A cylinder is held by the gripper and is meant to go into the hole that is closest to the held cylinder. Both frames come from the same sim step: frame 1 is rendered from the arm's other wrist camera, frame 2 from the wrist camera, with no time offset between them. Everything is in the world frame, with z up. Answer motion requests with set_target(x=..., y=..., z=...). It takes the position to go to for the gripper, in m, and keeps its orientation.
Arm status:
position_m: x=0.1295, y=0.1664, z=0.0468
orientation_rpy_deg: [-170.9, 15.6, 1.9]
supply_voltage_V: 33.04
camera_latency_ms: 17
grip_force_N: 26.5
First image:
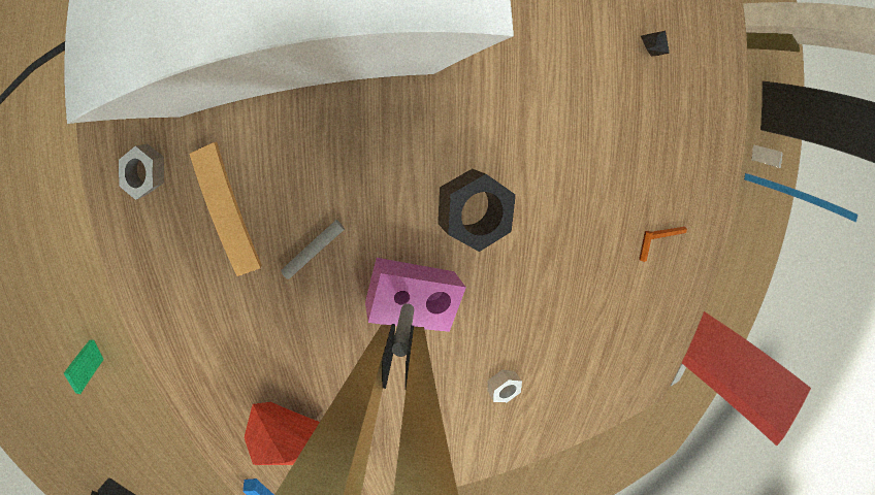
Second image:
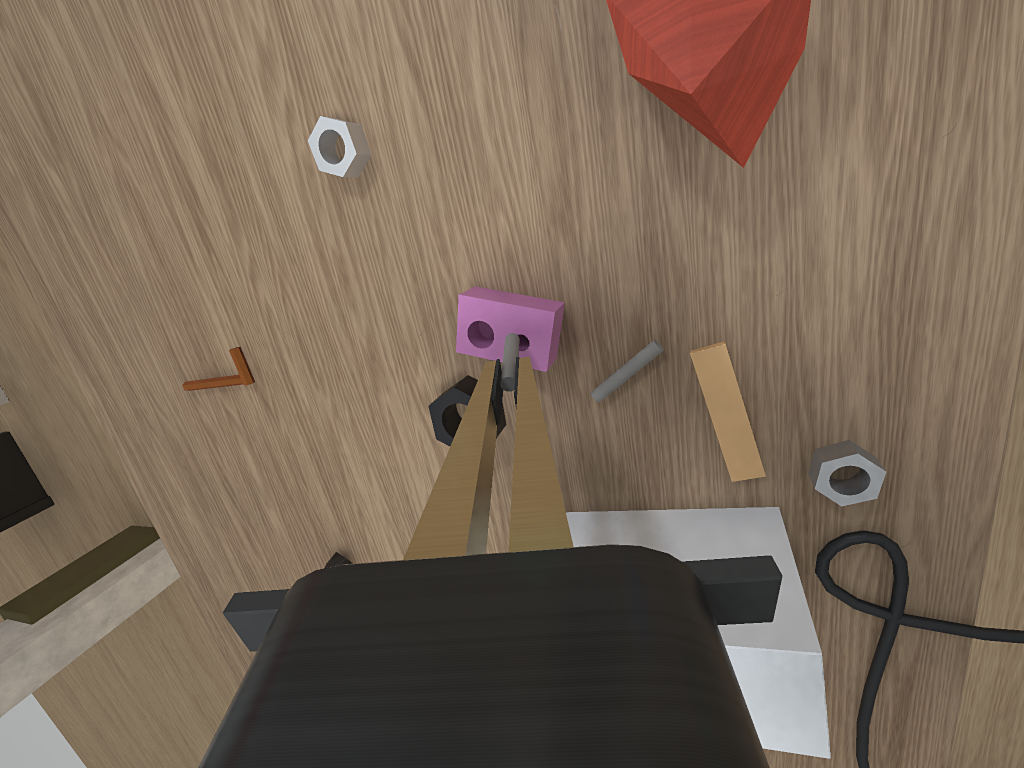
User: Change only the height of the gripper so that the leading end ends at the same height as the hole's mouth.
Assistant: set_target(x=0.1295, y=0.1664, z=0.0404)
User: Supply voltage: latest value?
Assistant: 33.04 V
